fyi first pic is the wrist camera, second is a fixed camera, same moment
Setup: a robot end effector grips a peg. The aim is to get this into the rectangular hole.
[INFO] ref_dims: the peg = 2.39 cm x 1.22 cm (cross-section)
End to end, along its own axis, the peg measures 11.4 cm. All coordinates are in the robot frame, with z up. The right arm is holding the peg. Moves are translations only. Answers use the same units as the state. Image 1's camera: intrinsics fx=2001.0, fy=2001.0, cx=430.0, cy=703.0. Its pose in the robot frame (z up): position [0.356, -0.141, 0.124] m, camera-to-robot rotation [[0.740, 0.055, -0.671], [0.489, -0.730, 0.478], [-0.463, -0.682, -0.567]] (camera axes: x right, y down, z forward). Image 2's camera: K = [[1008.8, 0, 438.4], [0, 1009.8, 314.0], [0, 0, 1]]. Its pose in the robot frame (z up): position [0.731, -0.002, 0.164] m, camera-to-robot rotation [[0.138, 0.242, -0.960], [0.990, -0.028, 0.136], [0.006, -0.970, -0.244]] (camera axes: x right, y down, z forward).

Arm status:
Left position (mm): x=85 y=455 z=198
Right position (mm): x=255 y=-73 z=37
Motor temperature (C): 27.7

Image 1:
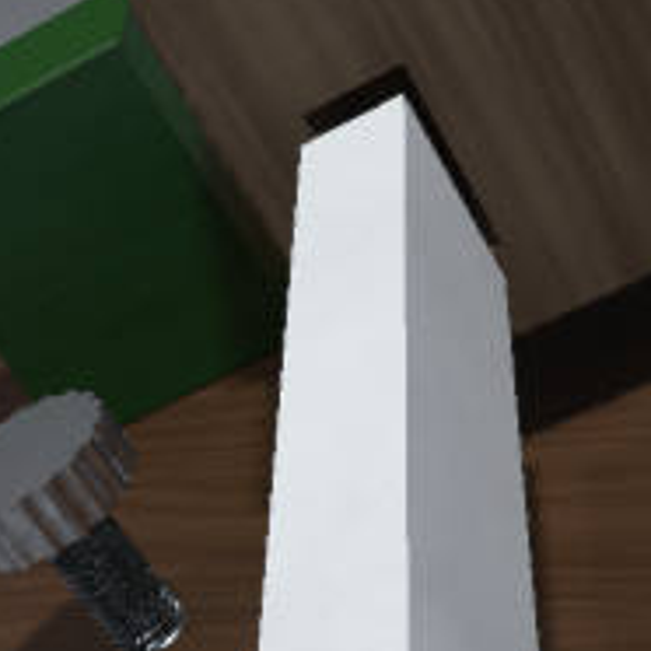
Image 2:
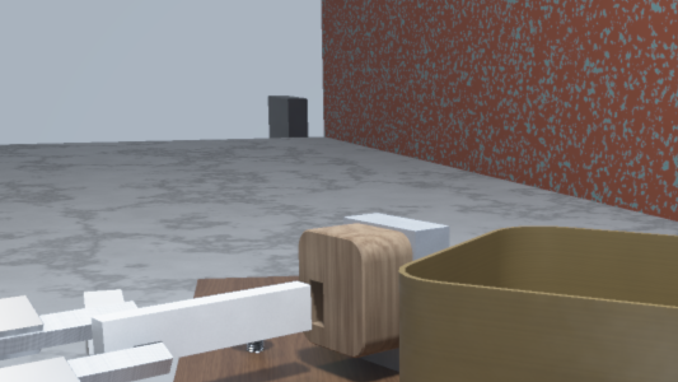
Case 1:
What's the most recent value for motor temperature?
27.7 C
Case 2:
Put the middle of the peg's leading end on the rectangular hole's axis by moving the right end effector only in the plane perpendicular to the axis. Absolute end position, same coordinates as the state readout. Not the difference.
x=255 y=-73 z=37
